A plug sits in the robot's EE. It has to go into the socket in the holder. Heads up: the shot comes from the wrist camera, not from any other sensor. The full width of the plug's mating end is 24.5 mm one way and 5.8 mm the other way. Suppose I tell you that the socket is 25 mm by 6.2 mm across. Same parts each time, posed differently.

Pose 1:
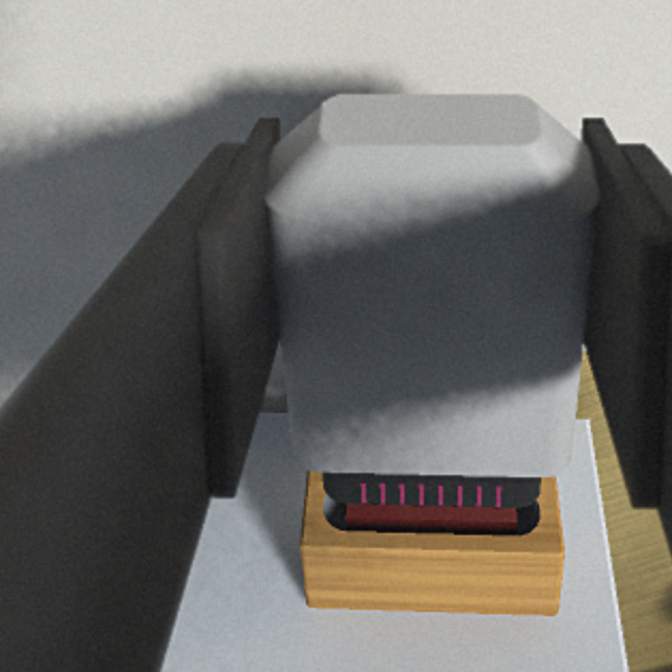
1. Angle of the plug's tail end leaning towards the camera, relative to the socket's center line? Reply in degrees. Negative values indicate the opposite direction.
0
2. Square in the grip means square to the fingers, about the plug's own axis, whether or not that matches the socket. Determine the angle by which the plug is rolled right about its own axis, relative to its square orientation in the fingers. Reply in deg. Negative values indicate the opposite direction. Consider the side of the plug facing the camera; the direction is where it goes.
0
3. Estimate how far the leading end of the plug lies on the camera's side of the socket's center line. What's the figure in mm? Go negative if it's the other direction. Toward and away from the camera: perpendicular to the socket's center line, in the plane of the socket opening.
0.0
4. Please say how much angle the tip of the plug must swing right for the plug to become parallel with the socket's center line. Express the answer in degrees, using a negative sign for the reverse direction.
0

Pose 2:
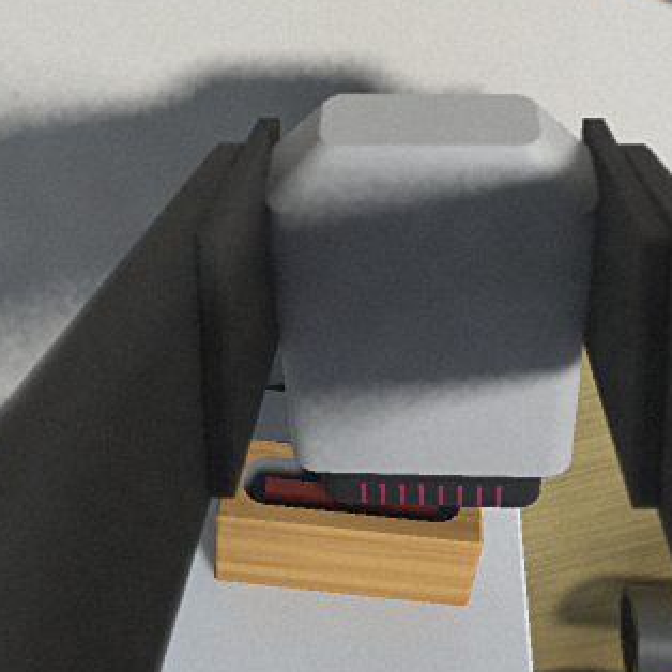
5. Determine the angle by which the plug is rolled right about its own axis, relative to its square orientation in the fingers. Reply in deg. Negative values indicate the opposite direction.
0
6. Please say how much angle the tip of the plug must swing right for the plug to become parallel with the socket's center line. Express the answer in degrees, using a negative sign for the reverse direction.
-7

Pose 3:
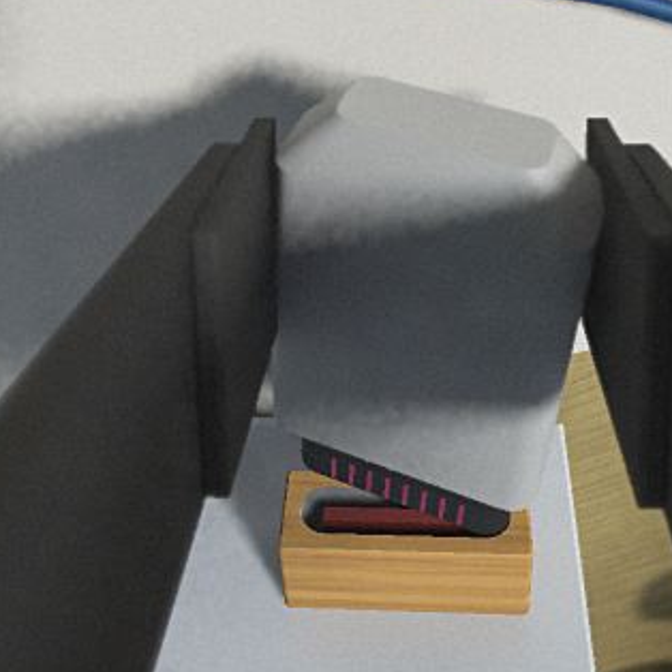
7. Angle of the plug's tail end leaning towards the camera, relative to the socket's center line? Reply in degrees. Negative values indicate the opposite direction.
0
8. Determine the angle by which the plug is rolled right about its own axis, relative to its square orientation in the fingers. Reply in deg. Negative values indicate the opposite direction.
-18
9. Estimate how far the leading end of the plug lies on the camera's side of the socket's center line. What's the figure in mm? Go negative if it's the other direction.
2.2
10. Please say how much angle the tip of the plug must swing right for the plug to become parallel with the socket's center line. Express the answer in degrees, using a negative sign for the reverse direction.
5
